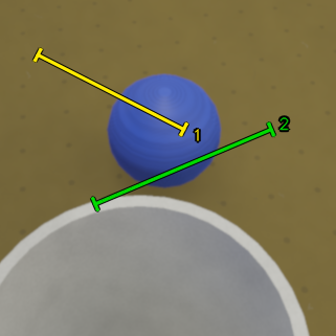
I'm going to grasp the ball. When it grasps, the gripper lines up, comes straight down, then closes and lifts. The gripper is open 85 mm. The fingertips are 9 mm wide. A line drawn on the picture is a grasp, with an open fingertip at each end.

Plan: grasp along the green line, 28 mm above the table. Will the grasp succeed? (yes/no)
no
